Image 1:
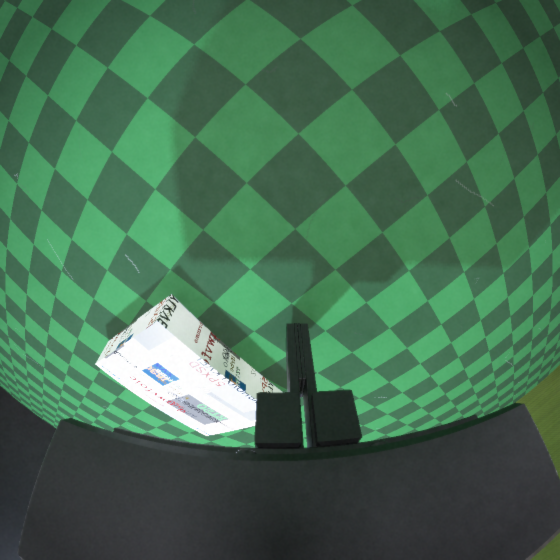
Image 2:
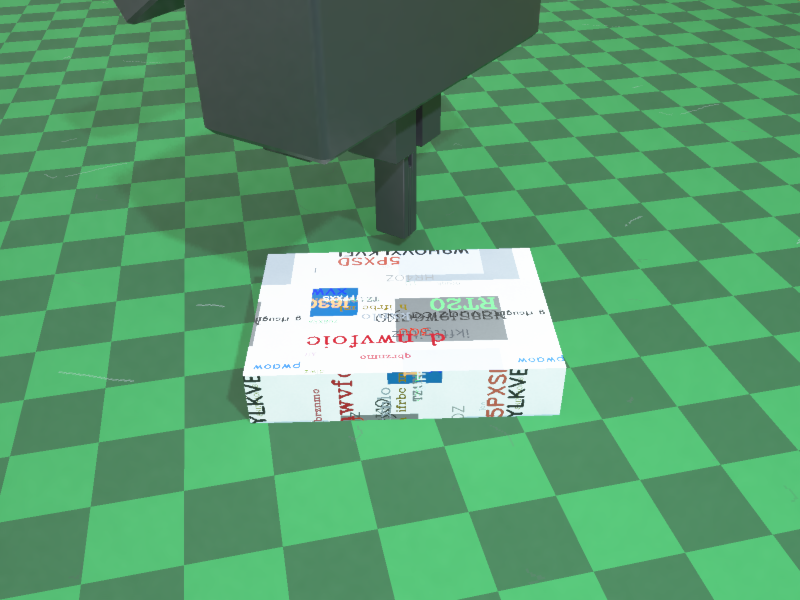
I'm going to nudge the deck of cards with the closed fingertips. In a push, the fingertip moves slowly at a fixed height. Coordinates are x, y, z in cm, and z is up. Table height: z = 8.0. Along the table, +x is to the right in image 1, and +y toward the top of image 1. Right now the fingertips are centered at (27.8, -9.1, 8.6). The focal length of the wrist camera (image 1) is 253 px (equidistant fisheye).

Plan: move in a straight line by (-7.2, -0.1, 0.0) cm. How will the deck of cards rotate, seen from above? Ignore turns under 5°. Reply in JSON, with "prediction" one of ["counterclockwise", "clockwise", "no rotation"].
{"prediction": "counterclockwise"}

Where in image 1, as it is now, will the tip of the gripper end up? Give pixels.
(152, 331)

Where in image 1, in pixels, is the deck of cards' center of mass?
(190, 383)

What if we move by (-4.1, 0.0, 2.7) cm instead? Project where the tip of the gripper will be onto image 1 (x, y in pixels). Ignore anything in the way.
(197, 380)

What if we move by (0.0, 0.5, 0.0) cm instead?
(296, 326)

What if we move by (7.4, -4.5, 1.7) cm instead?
(414, 398)

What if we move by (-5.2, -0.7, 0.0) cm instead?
(191, 341)
